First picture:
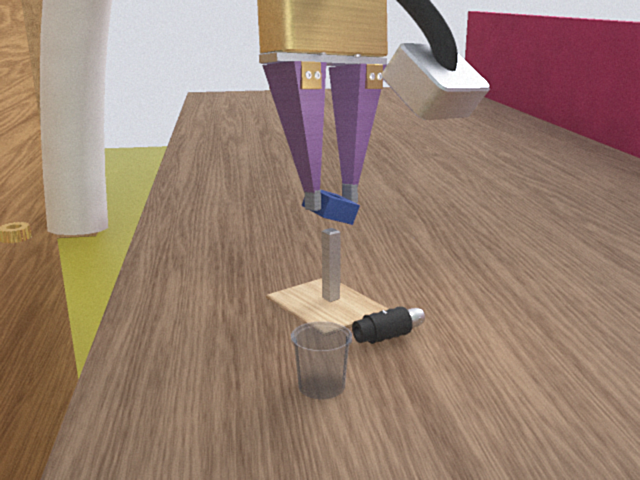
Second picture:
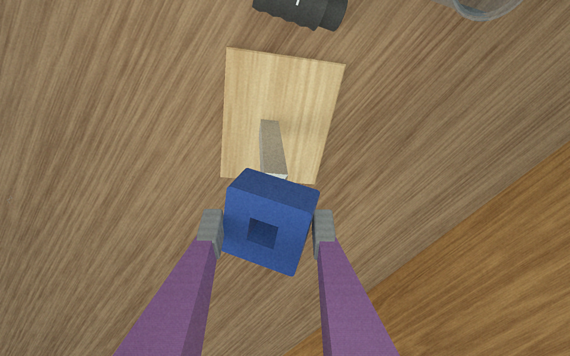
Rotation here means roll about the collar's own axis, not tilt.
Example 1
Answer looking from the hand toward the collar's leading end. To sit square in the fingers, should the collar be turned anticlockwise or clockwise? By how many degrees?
11° anticlockwise

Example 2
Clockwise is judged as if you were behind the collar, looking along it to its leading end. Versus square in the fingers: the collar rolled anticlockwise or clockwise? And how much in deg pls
11° clockwise

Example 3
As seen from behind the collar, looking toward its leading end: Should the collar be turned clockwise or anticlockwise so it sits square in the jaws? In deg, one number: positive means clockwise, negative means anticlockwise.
-11
